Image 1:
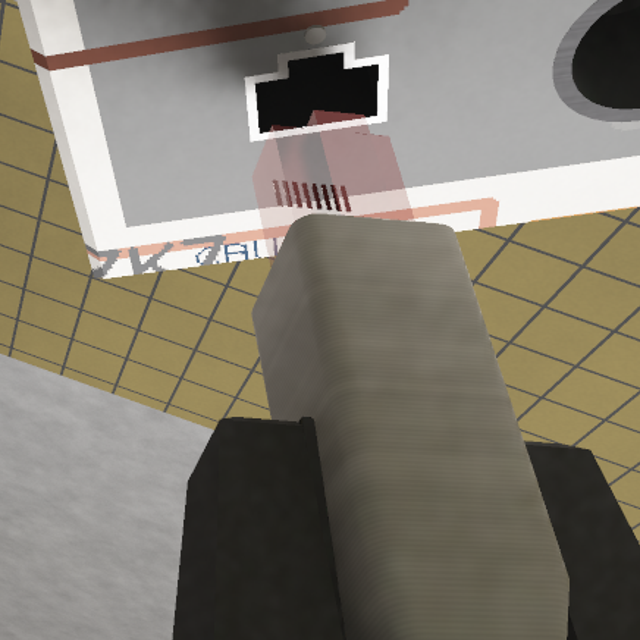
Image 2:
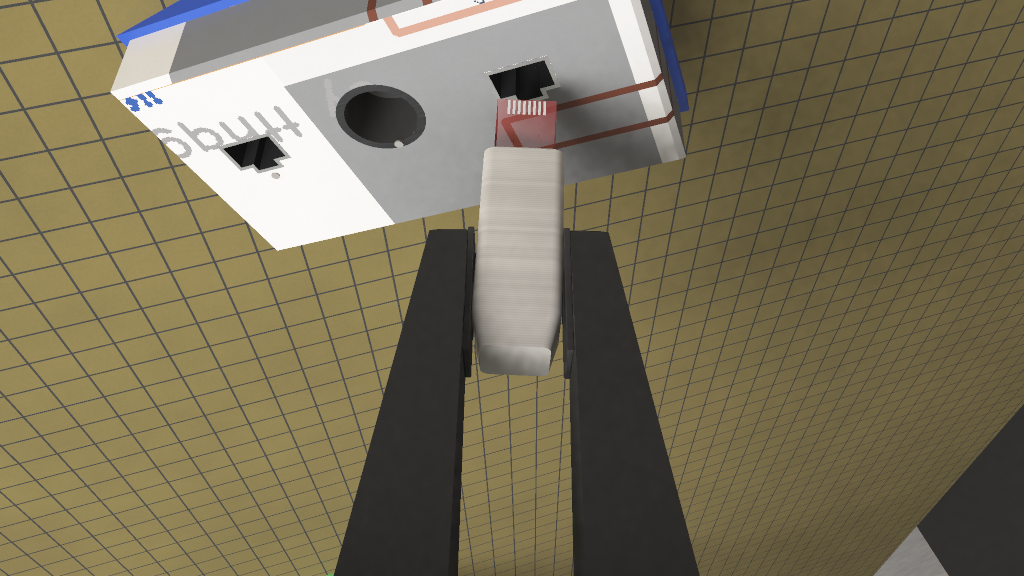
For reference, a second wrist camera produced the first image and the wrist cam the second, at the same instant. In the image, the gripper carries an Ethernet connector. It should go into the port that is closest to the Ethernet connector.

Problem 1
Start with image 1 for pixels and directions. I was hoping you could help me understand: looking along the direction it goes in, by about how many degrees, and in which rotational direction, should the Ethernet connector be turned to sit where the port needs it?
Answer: 21° counterclockwise
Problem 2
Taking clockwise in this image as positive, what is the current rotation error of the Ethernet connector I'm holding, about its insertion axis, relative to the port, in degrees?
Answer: +21°
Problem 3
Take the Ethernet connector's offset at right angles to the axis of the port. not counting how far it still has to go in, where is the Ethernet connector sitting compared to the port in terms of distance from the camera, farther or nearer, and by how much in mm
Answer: nearer, 0.8 mm
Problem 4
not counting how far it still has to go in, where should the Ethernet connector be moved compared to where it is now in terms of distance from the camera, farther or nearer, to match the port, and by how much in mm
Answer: farther, 0.8 mm
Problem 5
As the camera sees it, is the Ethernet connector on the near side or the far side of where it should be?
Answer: the near side
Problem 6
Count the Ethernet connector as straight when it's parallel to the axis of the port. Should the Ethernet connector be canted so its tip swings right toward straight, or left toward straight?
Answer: Right
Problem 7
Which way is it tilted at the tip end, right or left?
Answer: left
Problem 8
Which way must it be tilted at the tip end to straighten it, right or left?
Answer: right
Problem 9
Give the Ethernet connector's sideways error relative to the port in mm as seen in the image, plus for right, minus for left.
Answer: -0.7 mm
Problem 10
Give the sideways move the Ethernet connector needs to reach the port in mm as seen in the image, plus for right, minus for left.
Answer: +0.7 mm
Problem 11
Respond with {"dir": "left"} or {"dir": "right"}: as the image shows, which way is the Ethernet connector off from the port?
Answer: {"dir": "left"}
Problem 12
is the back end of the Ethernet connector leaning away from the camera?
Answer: no
